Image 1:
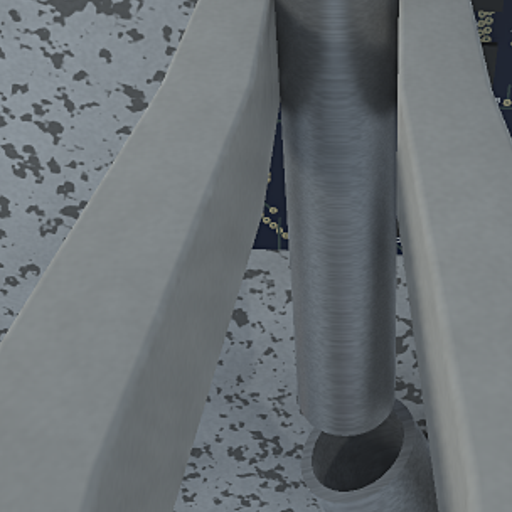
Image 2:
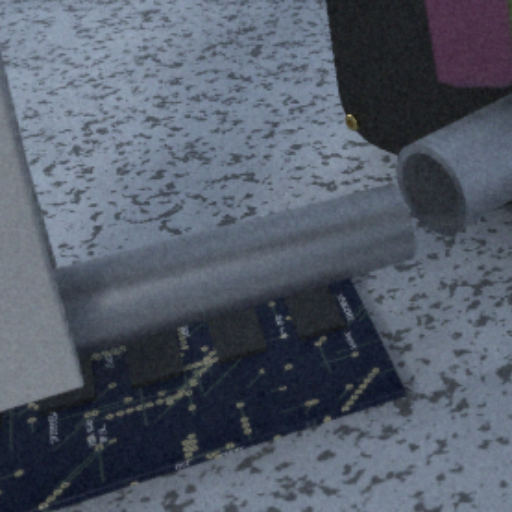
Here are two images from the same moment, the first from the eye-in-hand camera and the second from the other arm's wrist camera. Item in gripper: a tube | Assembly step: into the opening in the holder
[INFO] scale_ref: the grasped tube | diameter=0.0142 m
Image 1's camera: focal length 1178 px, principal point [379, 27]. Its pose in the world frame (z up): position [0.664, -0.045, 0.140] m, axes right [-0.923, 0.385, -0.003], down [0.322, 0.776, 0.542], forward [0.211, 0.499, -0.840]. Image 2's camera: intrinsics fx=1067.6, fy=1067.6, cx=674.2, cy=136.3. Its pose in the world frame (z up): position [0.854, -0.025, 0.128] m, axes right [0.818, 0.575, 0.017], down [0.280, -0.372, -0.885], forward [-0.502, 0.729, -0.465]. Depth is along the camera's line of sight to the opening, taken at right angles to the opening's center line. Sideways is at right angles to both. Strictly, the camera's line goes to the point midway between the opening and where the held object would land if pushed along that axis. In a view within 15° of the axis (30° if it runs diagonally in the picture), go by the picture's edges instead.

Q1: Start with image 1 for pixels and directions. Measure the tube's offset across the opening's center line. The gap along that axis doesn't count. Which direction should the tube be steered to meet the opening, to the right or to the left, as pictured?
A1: It should be steered to the left.

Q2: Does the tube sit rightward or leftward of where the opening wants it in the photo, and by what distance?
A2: Rightward, 2.7 mm
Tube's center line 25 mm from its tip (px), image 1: [343, 271]

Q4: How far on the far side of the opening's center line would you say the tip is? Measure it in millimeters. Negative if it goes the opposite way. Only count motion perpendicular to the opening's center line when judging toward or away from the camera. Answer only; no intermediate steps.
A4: 3.0

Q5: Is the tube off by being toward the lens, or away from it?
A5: Away from the lens, 3.0 mm.
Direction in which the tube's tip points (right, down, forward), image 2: [0.85, -0.22, 0.49]
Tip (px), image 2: [401, 221]
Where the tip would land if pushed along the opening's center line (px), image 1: [364, 422]
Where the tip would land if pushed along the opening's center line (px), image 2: [428, 206]

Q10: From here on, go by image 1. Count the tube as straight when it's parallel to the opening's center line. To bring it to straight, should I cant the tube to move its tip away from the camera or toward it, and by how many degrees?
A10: Tip toward the camera, 11.5°

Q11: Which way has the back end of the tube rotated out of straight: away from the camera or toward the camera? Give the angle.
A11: Toward the camera, 11.5°
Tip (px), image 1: [346, 395]
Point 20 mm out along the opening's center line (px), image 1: [300, 359]
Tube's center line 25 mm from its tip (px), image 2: [256, 261]
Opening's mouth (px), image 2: [430, 190]
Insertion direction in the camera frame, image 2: [0.57, -0.37, 0.73]
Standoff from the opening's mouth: 6.6 mm
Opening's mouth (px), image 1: [357, 446]
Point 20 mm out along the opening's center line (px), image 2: [342, 238]
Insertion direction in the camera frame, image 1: [0.39, 0.78, 0.50]

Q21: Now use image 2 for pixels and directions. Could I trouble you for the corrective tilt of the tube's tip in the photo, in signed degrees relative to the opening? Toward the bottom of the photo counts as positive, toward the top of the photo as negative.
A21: -14.2°

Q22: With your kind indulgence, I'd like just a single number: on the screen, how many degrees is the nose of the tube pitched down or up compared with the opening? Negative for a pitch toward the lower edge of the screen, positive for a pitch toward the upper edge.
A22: -14.2°

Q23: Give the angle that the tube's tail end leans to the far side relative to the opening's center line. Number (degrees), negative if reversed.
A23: 17.9

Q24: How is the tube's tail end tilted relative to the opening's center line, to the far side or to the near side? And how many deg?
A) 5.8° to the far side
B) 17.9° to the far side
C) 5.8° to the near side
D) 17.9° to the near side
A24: B
